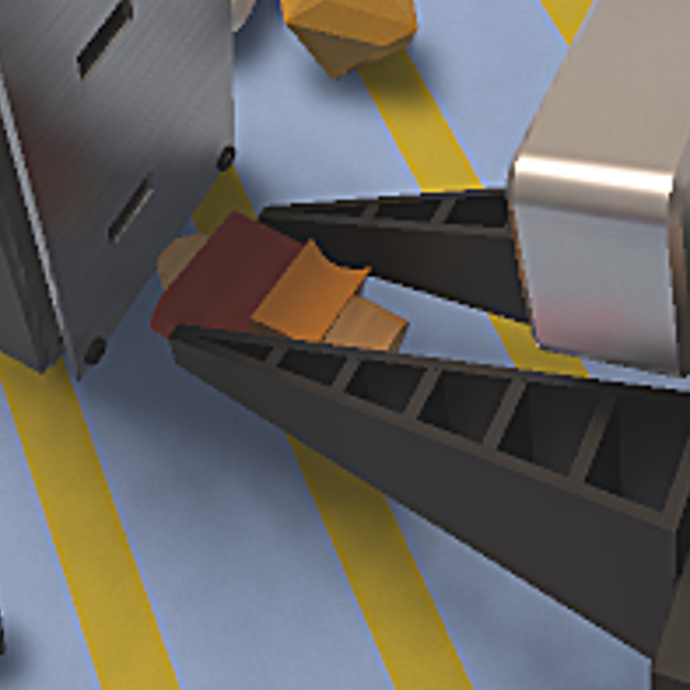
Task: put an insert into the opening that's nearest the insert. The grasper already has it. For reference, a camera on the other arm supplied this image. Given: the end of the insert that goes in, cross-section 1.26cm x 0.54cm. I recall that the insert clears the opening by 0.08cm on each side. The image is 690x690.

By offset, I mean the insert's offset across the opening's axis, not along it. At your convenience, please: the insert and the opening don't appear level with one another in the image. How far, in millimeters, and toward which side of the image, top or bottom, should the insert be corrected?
Toward the top, 4.3 mm
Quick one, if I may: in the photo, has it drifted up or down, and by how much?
Down, 4.3 mm
